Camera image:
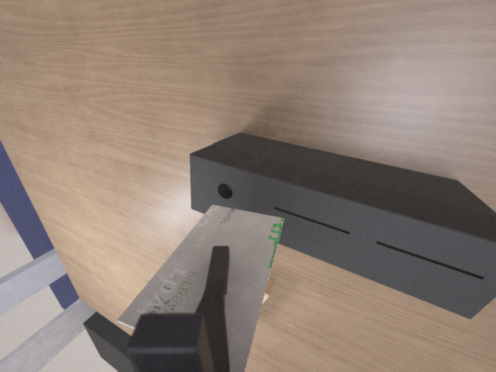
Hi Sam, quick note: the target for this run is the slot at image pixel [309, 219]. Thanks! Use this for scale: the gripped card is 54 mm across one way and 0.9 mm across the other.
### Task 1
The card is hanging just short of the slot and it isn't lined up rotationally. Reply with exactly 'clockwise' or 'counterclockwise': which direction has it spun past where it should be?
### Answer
counterclockwise
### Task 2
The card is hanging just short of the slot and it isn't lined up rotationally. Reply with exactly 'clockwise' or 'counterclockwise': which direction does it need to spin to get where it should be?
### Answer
clockwise
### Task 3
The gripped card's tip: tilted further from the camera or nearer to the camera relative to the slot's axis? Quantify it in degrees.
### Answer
nearer, 1°
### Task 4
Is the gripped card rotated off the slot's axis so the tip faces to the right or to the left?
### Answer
left
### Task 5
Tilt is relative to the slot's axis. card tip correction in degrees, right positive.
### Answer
7
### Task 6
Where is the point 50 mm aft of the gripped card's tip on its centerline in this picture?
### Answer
(216, 267)
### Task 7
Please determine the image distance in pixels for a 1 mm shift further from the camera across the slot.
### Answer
1.1
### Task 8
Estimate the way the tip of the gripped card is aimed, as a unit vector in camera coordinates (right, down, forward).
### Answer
[0.32, -0.47, 0.82]
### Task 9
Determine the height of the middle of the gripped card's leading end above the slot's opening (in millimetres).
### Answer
20.4 mm
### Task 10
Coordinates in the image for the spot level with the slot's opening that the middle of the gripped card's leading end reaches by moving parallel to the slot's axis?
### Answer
(257, 198)
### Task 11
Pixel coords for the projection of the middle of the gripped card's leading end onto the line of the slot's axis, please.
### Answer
(304, 236)
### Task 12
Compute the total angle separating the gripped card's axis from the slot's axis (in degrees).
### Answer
7°
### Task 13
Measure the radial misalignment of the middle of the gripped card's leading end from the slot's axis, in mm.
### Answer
42.5 mm
